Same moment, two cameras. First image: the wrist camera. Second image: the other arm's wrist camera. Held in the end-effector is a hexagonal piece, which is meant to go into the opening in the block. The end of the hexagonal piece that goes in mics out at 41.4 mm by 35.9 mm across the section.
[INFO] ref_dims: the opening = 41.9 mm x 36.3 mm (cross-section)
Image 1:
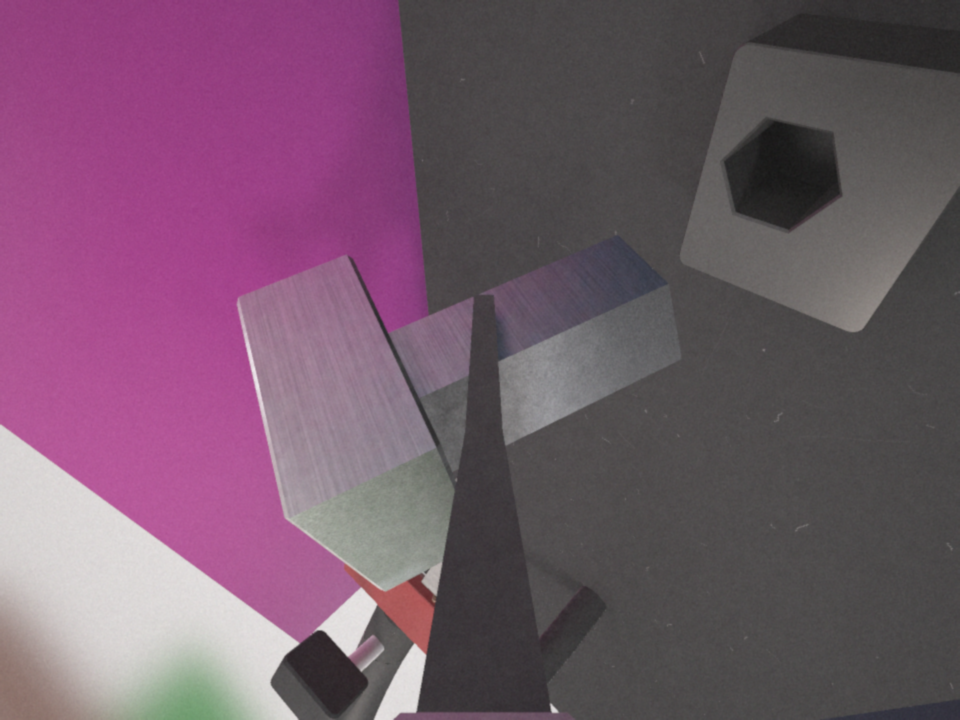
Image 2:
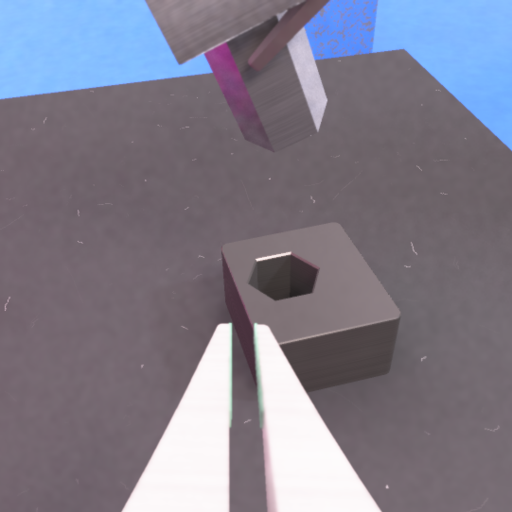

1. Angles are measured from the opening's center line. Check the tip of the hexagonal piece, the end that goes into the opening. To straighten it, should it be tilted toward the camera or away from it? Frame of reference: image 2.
Toward the camera
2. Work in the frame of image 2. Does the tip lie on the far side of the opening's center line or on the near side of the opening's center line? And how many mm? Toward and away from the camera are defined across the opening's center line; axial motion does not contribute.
0 mm
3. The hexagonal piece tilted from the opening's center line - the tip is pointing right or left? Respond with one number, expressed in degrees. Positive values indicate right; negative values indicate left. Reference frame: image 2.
17.8
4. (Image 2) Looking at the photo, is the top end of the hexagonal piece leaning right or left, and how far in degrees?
Left, 17.8°
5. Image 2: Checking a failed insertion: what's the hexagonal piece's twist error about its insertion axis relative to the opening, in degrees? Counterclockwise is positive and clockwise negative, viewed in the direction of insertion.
-4.4°
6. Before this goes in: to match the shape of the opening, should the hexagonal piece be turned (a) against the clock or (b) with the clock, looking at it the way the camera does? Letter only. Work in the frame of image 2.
a
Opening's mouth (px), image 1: (777, 177)
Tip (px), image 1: (632, 306)
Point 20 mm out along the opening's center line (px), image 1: (753, 199)
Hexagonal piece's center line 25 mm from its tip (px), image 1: (553, 342)
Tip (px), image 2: (285, 120)
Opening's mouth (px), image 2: (283, 275)
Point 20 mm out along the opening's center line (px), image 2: (283, 248)
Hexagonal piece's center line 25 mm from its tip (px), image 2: (268, 77)
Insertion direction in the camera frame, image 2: [0.08, 0.75, 0.66]
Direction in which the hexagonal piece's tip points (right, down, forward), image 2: [0.40, 0.55, 0.73]
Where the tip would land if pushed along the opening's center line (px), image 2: (283, 275)
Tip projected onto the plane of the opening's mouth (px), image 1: (777, 177)
